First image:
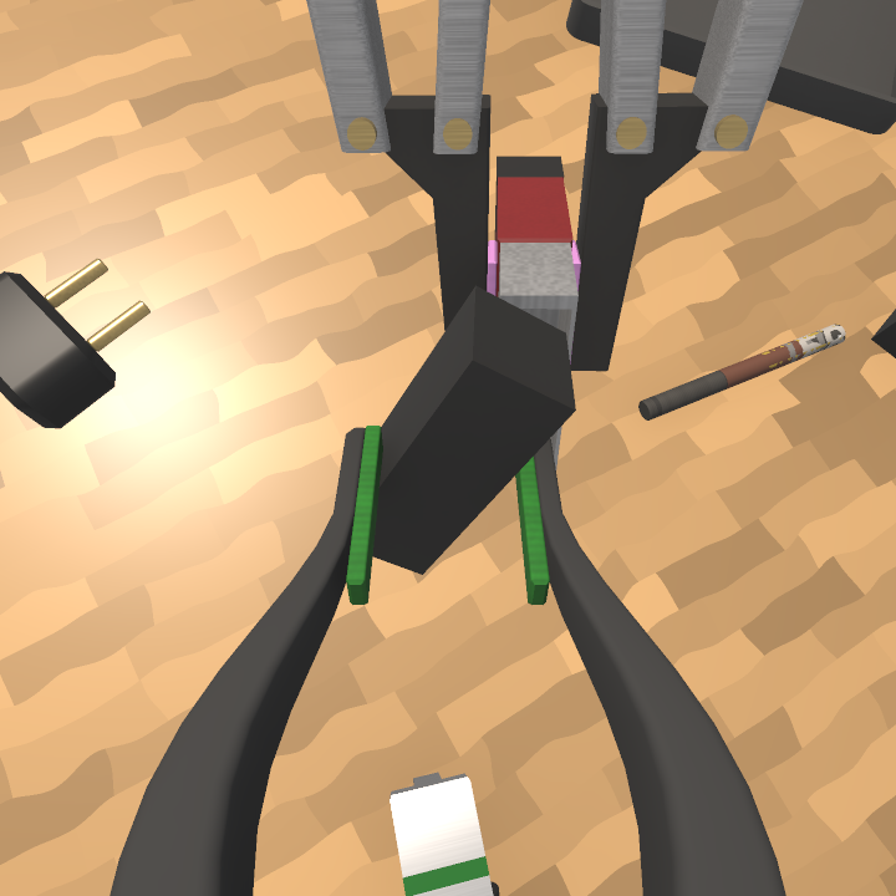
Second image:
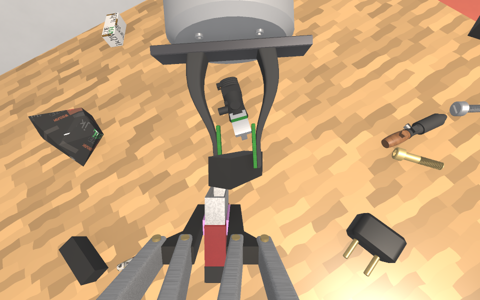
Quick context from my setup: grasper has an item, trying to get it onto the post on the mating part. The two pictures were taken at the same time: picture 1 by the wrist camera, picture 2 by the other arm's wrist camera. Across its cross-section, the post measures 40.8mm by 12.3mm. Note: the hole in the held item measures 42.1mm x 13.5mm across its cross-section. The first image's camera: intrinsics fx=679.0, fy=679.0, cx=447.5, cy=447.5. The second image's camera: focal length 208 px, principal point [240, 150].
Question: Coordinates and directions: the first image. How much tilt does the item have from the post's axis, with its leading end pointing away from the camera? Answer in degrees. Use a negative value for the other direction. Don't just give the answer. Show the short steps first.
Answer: If it were straight, the item would be seen about 41° from end-on
It's seen about 41° from end-on
Its tail end leans 41 - 41 = 0°
So: 0
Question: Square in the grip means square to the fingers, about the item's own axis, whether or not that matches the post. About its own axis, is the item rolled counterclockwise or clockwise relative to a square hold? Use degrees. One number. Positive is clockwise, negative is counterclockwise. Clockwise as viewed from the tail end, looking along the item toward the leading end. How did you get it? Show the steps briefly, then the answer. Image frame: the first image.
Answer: Across its leading end, its midline runs from [407, 386] to [490, 424]
Square in the fingers, that would run from [402, 404] to [496, 407]
So it's rolled about 29° clockwise
So: 29
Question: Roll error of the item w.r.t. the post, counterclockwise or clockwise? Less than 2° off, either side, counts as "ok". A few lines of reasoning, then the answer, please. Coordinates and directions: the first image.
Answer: Across its leading end, its midline runs from [407, 386] to [490, 424]
Matched to the post, that would run from [402, 404] to [497, 406]
So it's rolled about 30° clockwise
So: clockwise
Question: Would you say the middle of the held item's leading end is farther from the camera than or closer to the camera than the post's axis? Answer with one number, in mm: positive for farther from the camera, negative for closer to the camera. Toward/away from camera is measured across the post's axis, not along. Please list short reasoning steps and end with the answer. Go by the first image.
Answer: The first image: leading end at [449, 405], post at [531, 395]
The second image: leading end at [238, 180], post at [218, 188]
Let g be the gap along the axis, d the offset away from the first image's camera, and s the offset to the right in the first image
s ≈ -14.2 mm
In the first image it looks 0.9 mm out along the axis: 0.64 g + 0.76 d + 0.07 s = 0.9
In the second image it looks 5.1 mm out along the axis: 0.96 g + 0.27 d + 0.03 s = 5.1
Solving: g = 6.6 mm, d = -3.1 mm
So: -3.1
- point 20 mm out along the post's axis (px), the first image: [535, 476]
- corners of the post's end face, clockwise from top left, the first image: [500, 295], [578, 295], [556, 474], [494, 472]
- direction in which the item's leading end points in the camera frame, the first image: [0.05, -0.69, 0.72]
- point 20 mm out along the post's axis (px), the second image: [217, 160]
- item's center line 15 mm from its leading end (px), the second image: [238, 158]
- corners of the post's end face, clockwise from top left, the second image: [213, 181], [228, 181], [224, 197], [204, 197]
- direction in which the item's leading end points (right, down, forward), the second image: [0.00, 1.00, 0.09]
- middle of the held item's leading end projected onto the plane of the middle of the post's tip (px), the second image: [238, 189]
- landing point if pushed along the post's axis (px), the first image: [451, 381]
